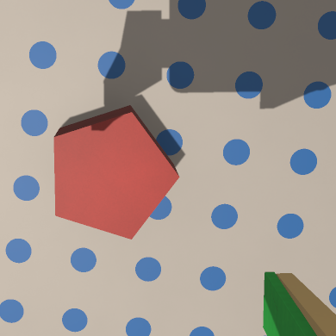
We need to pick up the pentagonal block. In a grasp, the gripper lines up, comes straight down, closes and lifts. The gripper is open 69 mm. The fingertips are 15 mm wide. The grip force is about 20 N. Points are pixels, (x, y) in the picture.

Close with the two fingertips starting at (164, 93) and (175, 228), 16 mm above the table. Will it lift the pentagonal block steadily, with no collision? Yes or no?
No
